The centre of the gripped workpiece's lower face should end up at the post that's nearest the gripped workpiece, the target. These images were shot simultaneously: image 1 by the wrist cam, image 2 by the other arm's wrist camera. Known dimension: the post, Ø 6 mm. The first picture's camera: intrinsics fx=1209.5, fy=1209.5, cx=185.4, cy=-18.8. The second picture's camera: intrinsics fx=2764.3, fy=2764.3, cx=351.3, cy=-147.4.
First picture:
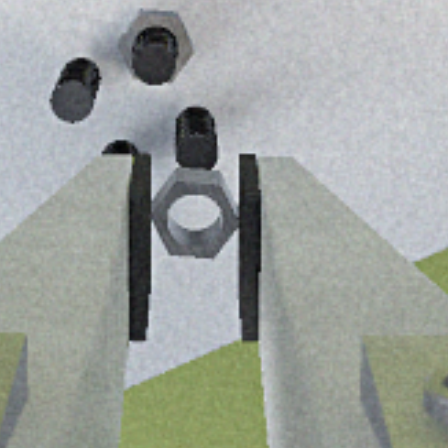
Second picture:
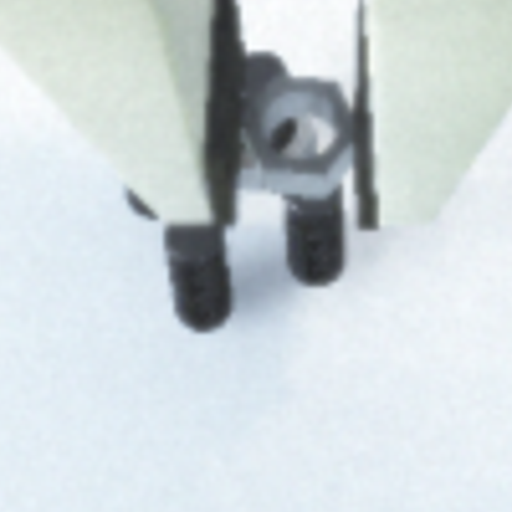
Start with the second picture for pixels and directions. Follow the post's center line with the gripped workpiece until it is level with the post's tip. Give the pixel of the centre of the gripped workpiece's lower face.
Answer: [307, 212]

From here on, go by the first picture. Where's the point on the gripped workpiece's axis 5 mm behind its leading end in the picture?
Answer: [194, 220]

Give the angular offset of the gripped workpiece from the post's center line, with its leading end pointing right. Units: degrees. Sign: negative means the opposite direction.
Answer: 1

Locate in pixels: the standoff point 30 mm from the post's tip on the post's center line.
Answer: [201, 232]

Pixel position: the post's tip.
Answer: [197, 155]

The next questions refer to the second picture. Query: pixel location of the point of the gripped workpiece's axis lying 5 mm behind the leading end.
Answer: [300, 124]

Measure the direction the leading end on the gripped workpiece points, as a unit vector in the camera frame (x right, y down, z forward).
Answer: [0.03, 0.52, 0.85]

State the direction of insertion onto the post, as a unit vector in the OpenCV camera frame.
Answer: [0.02, 0.57, 0.82]

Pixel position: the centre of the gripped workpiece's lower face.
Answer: [303, 148]

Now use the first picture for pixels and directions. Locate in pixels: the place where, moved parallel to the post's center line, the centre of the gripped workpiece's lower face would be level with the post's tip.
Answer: [193, 174]

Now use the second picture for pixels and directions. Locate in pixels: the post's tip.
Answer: [312, 187]

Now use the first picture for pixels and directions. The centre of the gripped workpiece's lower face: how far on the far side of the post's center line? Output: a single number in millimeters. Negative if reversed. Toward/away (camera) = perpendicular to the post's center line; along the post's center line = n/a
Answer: 2.7

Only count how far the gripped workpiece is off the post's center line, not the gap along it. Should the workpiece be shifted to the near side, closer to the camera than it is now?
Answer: Yes

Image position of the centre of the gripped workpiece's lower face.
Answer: [194, 204]

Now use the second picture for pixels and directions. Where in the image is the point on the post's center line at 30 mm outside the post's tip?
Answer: [303, 24]

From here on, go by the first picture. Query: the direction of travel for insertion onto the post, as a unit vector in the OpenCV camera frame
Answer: [-0.01, -0.14, 0.99]

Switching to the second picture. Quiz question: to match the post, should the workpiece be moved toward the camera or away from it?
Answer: Away from it

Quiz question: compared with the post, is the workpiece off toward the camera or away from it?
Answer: Toward it
